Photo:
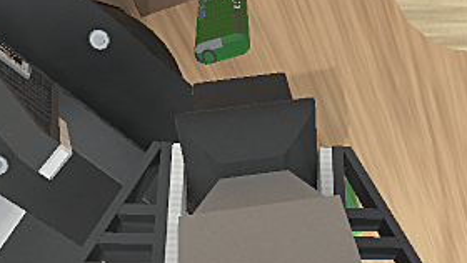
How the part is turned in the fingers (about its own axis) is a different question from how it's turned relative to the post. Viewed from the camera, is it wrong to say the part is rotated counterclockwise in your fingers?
No

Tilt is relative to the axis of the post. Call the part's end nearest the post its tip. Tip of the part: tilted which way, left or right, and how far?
3° to the left

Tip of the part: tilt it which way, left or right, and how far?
3° to the right

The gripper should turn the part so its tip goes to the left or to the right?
So the tip goes to the right.

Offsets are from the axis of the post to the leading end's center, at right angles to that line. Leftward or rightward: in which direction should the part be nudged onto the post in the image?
Leftward

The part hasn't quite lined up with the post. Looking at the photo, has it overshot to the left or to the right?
It has overshot to the right.

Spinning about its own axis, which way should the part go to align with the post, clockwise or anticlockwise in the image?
It should go anticlockwise.

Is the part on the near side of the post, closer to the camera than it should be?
No
